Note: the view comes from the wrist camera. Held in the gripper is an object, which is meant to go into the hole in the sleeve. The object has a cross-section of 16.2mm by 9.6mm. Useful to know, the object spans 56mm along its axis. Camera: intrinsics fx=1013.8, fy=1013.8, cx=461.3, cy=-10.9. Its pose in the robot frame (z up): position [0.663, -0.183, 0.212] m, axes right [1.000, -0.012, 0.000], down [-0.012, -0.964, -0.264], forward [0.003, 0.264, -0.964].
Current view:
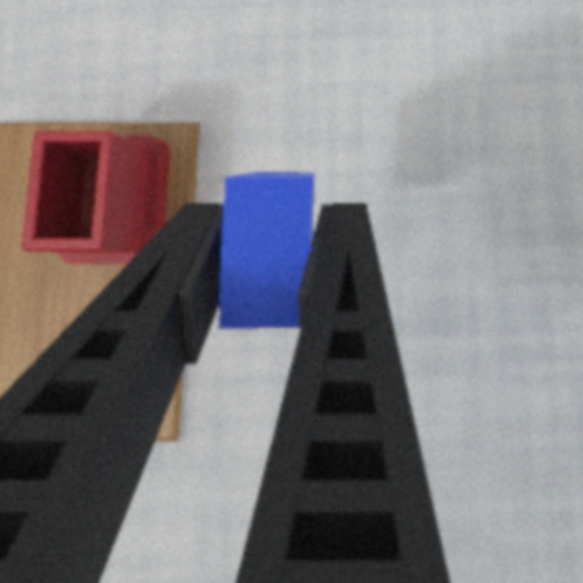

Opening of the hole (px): [66, 189]
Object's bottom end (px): [284, 221]
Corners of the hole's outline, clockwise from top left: [43, 142], [99, 142], [90, 238], [33, 238]
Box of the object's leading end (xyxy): [252, 171, 314, 273]
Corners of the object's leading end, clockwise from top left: [256, 171], [314, 171], [311, 272], [252, 273]
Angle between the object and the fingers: 28°
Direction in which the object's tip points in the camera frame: [-0.14, 0.16, 0.98]
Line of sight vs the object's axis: 4°
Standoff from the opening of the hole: 9 mm
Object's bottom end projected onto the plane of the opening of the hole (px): [292, 224]
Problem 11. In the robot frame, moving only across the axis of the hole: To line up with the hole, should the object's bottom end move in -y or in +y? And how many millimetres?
6 mm +y
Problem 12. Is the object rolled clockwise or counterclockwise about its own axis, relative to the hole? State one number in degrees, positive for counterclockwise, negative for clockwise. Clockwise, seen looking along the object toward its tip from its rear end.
0
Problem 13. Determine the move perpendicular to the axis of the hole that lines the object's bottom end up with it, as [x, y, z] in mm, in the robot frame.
[-39.5, 6.3, 0.0]
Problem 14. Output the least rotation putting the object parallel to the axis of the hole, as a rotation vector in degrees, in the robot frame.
[-6, -8, 0]
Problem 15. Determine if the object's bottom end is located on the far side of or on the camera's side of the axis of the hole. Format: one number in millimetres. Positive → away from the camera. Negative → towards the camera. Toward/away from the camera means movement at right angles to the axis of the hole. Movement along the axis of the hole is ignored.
-40
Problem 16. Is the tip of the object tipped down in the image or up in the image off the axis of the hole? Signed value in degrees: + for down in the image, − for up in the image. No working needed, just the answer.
-4
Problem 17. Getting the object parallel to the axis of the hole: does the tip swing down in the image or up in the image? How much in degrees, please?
4° down
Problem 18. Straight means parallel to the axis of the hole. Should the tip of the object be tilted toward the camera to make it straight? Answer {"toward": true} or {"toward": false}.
{"toward": true}
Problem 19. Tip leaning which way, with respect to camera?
Away from the camera.
